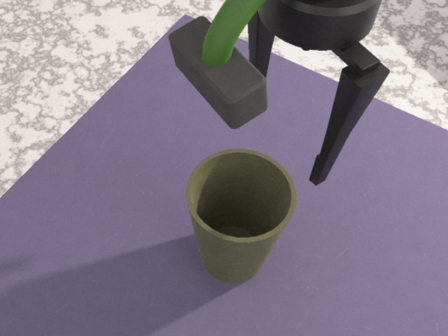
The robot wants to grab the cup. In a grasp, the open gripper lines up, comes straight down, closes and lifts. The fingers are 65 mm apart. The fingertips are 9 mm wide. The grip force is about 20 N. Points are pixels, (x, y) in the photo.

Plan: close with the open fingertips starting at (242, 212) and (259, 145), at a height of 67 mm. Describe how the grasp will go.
It's held firmly, and lifts cleanly.
